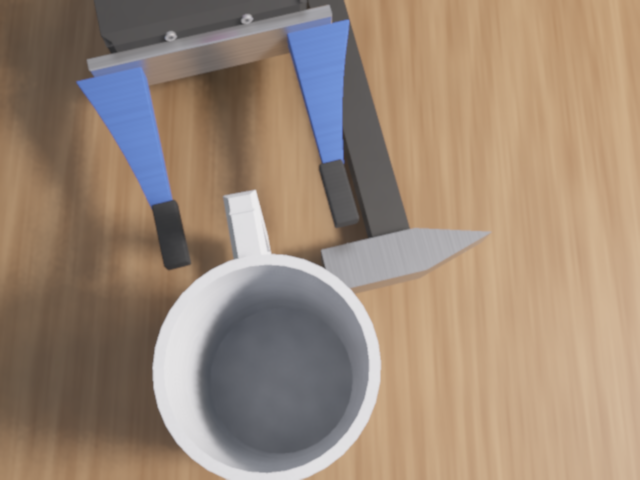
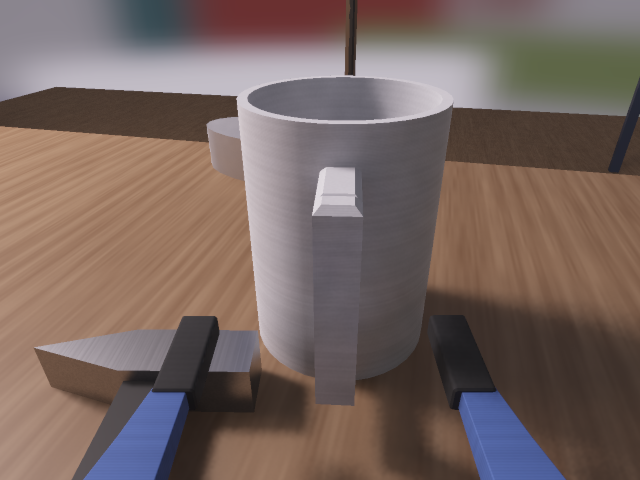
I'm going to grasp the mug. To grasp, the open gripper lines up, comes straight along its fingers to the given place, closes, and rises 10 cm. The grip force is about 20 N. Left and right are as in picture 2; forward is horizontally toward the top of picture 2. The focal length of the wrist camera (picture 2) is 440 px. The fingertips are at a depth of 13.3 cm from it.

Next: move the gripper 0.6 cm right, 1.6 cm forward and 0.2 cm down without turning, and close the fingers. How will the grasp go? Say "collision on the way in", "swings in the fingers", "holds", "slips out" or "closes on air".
holds

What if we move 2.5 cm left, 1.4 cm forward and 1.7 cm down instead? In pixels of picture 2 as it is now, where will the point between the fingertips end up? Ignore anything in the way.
[252, 335]

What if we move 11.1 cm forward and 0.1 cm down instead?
[321, 183]

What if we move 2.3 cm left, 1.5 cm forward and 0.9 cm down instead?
[254, 315]

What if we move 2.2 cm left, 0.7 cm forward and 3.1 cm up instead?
[243, 223]

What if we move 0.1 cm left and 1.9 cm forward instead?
[320, 287]

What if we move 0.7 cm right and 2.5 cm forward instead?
[343, 276]
